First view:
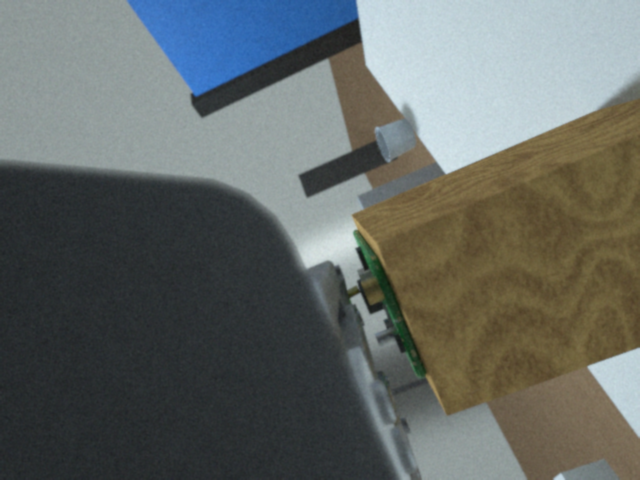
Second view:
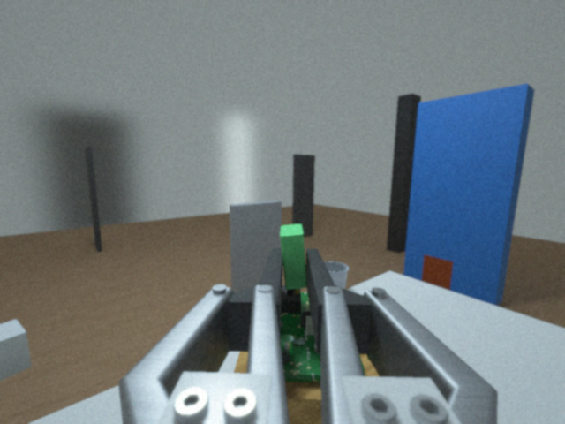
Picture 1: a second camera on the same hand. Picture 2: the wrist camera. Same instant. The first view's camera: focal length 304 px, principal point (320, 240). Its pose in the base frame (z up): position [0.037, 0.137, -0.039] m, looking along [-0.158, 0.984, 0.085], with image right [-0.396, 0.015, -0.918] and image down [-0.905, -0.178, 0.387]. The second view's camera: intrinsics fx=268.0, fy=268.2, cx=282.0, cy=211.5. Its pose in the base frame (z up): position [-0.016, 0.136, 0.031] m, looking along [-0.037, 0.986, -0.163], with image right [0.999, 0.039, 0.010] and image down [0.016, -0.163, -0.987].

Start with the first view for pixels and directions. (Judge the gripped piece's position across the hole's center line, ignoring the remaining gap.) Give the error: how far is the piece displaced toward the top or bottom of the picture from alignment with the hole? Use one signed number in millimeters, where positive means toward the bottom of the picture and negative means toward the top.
-4.1 mm
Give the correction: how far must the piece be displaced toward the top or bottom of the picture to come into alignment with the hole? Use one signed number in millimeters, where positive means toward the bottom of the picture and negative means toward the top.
+4.1 mm
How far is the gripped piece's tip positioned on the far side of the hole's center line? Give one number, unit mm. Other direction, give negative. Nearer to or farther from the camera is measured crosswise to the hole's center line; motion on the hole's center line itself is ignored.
0.3
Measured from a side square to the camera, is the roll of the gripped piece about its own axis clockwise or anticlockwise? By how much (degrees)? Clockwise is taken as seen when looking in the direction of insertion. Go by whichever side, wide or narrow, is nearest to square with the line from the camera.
Unclear from this view: probably between 28 deg clockwise and 0 deg. I'd look again from closer, or from another side.
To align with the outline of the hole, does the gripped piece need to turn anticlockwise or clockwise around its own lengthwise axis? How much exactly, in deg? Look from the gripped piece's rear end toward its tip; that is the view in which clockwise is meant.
Unclear from this view: somewhere between 13 deg clockwise and 15 deg anticlockwise. I'd look again from closer, or from another side.
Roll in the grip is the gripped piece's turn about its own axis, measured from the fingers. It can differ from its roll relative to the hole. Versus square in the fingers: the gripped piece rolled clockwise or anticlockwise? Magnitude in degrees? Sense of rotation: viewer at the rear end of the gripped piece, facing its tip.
Can't tell exactly from this view: somewhere between 23 deg clockwise and 4 deg anticlockwise. I'd look again from closer, or from another side.
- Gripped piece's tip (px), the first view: (358, 288)
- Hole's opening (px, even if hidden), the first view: (362, 296)
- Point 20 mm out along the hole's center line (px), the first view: (322, 312)
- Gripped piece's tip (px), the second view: (296, 290)
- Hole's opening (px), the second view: (289, 292)
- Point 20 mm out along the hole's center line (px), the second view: (290, 256)
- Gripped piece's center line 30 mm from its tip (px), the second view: (292, 236)
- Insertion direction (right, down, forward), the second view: [-0.01, 0.99, 0.16]
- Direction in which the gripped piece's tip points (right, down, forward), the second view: [0.09, 0.98, 0.20]
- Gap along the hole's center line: 0.4 mm
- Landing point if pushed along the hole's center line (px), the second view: (296, 290)
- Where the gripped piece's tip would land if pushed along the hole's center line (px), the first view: (359, 288)
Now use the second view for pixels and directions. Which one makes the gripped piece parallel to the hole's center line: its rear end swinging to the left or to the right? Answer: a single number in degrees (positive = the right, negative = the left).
6
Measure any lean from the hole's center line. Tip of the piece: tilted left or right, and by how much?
Right by 6°
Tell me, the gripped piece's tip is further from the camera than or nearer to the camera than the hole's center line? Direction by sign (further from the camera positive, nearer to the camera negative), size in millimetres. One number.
1.8
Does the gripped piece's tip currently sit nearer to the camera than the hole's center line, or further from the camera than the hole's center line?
Further
